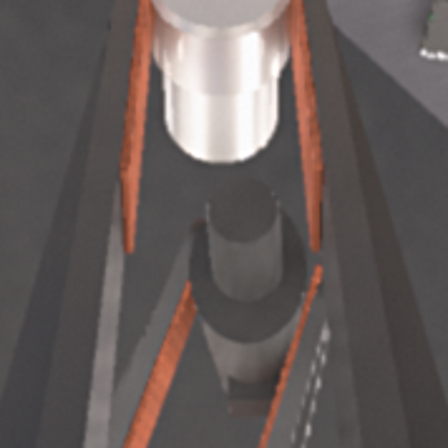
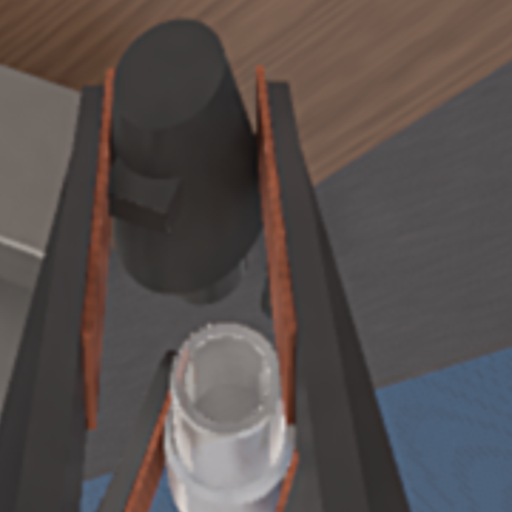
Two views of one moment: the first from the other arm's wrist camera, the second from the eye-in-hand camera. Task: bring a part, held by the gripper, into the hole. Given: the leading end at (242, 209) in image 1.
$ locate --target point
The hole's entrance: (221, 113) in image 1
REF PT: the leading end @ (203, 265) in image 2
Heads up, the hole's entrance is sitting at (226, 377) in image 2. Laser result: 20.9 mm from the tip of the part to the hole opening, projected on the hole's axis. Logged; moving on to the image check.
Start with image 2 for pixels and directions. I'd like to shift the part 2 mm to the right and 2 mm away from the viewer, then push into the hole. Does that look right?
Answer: Not yet. That move goes the wrong way. Swing the part's tail end 4 degrees to the right, pivoting on its leading end. Move the part 2 mm to the right and 2 mm toward the viewer. Then slide it straight in.
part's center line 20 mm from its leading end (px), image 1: (250, 300)
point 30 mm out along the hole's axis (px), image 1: (222, 259)
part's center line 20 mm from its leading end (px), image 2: (184, 160)
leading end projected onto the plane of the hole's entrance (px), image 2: (209, 358)
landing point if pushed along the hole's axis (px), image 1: (243, 105)
